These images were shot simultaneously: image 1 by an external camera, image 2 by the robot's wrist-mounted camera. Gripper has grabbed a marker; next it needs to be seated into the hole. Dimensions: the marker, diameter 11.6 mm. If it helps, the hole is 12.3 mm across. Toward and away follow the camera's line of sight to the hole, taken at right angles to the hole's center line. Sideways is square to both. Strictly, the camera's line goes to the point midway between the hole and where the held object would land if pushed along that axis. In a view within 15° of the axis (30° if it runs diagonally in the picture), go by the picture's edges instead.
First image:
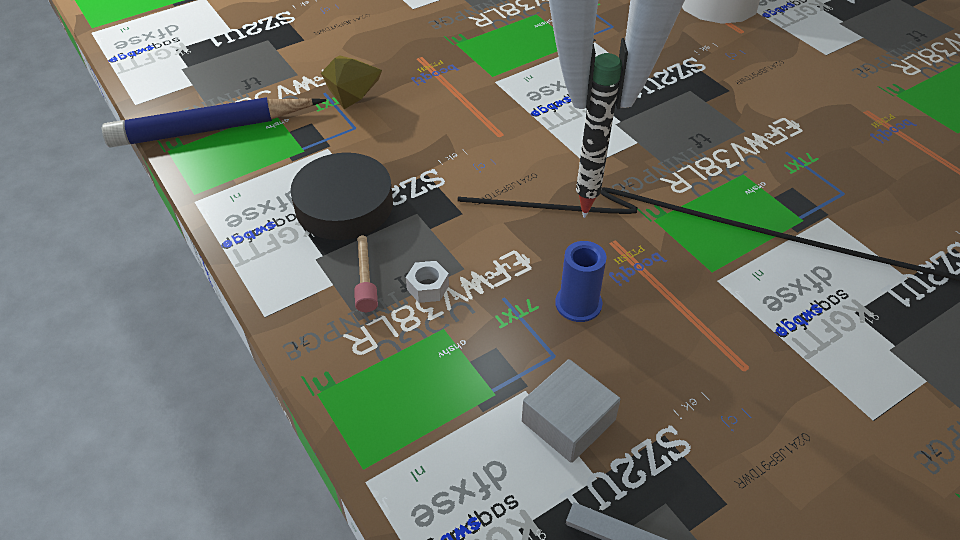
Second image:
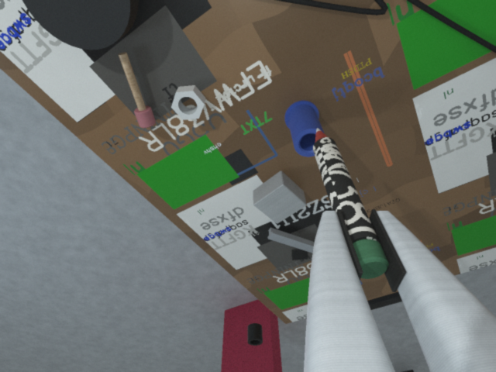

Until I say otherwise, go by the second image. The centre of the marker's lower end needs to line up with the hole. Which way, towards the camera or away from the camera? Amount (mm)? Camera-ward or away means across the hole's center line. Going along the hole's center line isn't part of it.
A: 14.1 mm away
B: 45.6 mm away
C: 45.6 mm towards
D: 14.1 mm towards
A
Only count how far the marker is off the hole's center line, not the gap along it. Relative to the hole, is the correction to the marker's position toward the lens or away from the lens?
Away from the lens
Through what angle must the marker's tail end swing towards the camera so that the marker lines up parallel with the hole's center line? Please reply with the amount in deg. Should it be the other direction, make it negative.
1
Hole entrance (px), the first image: [585, 255]
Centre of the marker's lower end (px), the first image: [584, 217]
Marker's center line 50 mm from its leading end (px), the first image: [596, 138]
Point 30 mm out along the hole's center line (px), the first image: [591, 211]
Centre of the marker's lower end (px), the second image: [317, 129]
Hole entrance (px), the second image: [310, 143]
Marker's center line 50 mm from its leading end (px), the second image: [339, 187]
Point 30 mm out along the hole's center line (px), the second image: [319, 172]
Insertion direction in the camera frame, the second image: [0.00, -0.63, 0.78]
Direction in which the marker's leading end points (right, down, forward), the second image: [-0.01, -0.65, 0.76]
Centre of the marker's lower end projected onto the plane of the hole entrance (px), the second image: [314, 120]
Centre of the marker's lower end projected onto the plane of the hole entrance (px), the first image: [582, 232]
